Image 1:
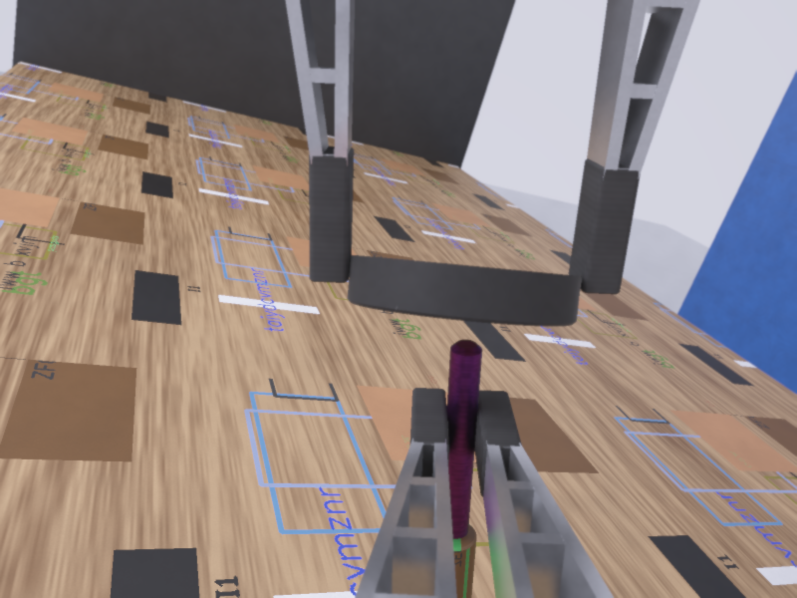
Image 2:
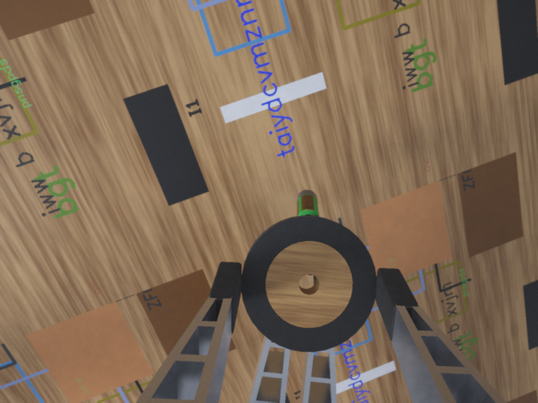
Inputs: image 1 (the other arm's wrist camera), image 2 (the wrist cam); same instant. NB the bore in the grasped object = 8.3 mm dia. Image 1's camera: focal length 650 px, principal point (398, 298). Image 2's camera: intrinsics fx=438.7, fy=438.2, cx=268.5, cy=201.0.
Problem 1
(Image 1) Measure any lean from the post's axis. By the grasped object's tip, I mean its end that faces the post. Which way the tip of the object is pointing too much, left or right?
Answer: It points too much to the left.

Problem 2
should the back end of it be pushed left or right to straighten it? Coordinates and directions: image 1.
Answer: left

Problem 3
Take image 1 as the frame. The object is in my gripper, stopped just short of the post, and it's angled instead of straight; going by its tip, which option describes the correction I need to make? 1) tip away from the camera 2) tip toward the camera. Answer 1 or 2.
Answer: 1

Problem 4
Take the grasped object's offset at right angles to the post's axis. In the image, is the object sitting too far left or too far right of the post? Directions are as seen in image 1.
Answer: Left

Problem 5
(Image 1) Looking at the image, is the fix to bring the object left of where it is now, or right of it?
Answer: The fix is to bring it right.

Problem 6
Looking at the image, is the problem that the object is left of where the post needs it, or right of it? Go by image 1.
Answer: It's left of it.
